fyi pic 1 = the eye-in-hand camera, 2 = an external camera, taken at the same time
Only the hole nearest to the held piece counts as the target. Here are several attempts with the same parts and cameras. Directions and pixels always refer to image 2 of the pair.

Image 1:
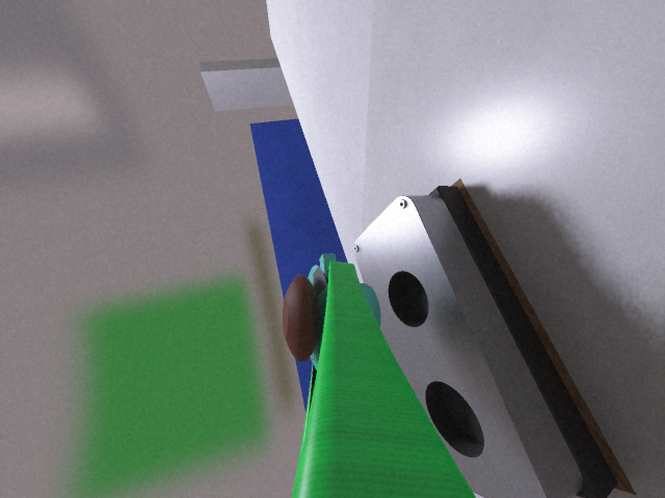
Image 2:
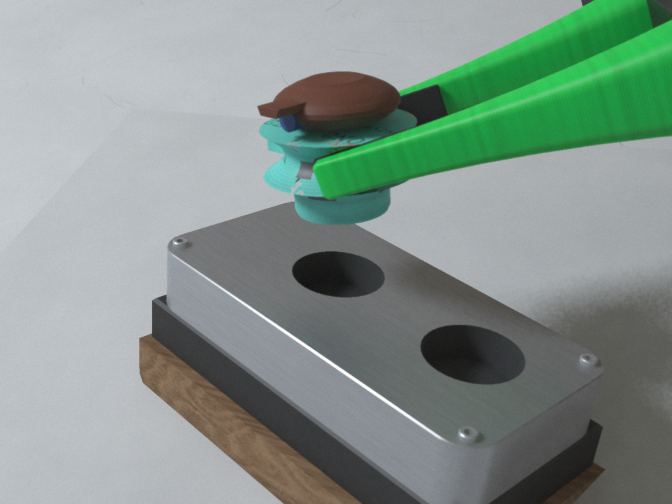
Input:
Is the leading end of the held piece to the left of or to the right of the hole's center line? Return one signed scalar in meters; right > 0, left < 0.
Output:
-0.0007
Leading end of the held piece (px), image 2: [343, 208]

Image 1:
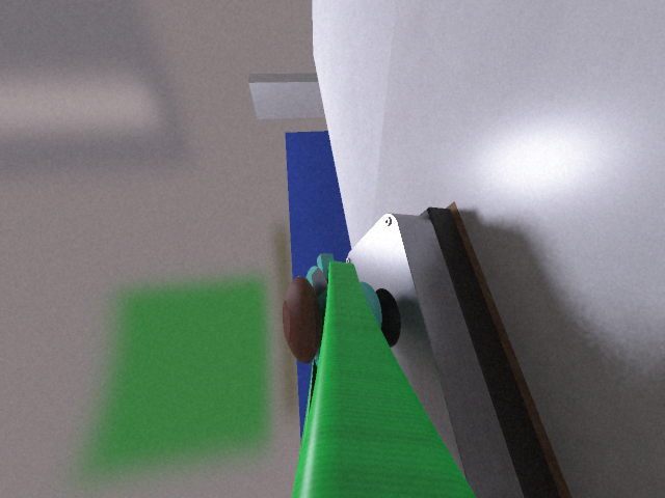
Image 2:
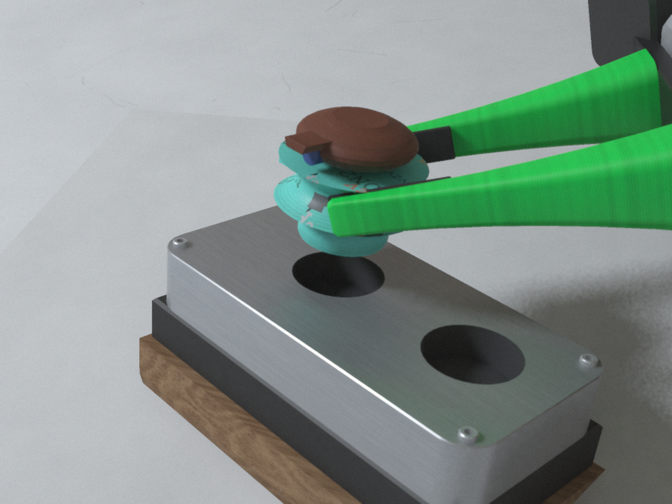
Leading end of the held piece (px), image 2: [342, 235]
